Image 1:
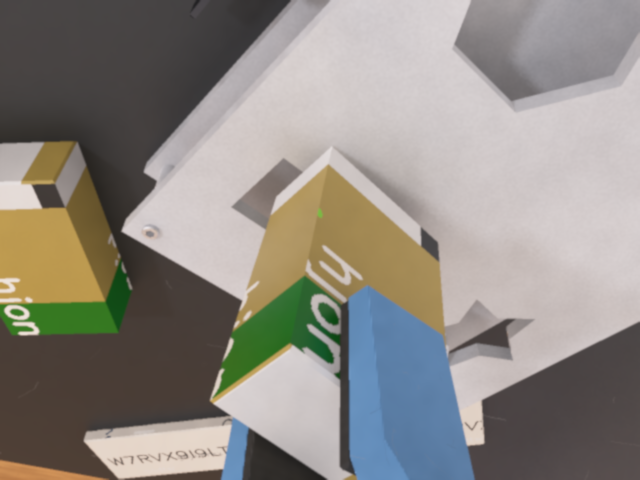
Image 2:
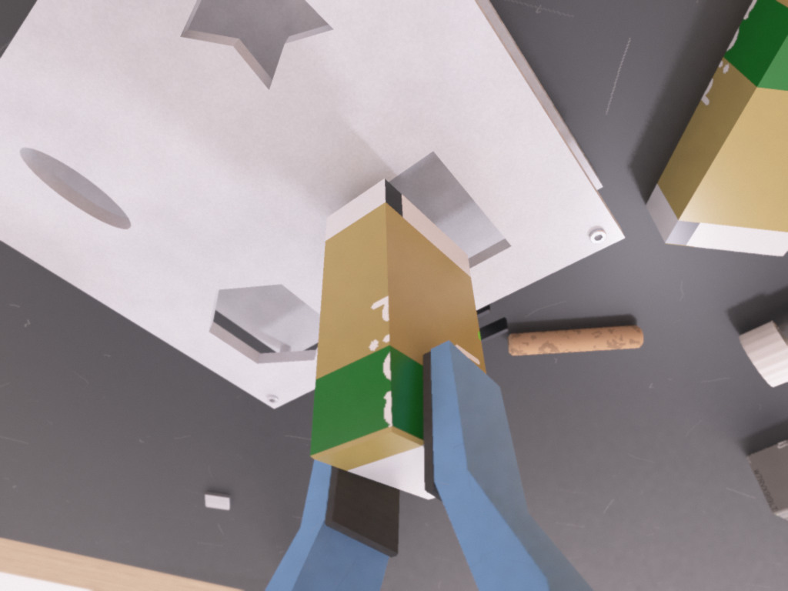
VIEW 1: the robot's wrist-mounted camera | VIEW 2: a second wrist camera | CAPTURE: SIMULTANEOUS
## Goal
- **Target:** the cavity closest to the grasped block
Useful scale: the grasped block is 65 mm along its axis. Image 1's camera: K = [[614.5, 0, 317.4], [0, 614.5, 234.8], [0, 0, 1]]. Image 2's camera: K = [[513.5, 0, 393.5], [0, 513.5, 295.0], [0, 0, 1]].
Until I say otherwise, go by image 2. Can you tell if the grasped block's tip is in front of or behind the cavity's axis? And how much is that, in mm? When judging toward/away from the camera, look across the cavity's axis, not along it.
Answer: 3 mm behind
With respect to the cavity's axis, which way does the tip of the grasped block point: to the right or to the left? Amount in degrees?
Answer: 5° left
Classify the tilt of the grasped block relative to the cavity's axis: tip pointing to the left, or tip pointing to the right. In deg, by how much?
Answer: 5° left
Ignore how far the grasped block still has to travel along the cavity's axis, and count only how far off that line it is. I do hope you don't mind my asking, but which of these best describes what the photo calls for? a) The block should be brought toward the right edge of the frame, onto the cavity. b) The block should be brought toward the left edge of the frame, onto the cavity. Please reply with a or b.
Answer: a
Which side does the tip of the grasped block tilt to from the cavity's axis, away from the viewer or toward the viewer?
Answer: Toward
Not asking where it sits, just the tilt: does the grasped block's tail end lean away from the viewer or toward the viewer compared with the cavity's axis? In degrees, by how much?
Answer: 8° away
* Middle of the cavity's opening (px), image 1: [313, 222]
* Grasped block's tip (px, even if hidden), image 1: [358, 218]
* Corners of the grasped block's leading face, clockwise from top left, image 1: [280, 195], [332, 148], [434, 240], [380, 279]
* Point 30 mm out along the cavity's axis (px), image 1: [310, 312]
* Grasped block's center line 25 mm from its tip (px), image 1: [350, 282]
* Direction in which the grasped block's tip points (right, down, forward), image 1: [0.11, -0.57, 0.81]
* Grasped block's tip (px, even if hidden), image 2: [400, 235]
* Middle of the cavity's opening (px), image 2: [443, 221]
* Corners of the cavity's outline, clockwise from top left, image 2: [370, 194], [433, 150], [511, 246], [451, 278]
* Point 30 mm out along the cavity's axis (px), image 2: [445, 297]
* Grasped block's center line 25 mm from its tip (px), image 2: [404, 308]
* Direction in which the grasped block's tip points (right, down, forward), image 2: [-0.03, -0.79, 0.61]
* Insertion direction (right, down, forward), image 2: [0.05, -0.70, 0.72]
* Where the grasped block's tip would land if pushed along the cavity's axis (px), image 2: [400, 228]
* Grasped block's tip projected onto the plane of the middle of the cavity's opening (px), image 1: [357, 209]
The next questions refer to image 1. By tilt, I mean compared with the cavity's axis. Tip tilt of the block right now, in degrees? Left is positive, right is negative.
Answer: -6°
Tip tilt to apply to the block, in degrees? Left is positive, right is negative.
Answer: +6°
